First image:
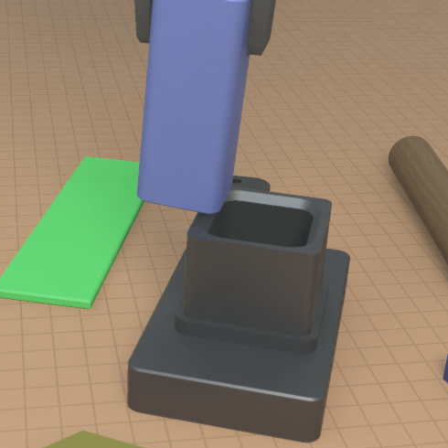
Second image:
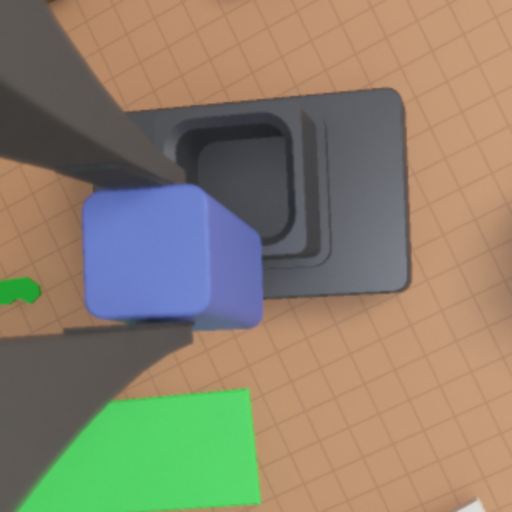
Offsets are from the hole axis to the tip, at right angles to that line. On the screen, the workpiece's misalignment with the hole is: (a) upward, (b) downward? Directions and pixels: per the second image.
(b) downward

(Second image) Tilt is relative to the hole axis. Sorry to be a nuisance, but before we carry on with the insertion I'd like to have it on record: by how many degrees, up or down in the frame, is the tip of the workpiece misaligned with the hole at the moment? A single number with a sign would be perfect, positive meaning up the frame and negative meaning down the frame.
-4°

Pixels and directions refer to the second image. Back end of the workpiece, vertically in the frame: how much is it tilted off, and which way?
4°, up

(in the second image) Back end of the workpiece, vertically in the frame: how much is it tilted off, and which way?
4°, up

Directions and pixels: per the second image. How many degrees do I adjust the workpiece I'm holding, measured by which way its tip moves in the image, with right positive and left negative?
2°

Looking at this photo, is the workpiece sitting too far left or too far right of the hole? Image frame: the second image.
It's sitting too far left.

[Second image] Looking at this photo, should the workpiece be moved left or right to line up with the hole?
It should be moved right.

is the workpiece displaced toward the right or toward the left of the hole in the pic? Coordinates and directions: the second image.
toward the left
